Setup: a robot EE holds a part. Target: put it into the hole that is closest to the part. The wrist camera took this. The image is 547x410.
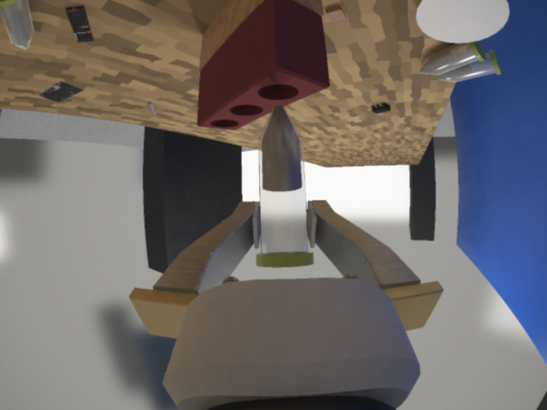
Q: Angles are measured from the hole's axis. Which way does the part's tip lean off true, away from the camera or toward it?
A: Away
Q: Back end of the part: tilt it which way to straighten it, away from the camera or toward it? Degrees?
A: Away from the camera, 11.4°
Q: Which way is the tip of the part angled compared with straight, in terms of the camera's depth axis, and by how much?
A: Away from the camera, 11.4°
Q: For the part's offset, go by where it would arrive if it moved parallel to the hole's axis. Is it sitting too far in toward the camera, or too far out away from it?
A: Too far in toward the camera
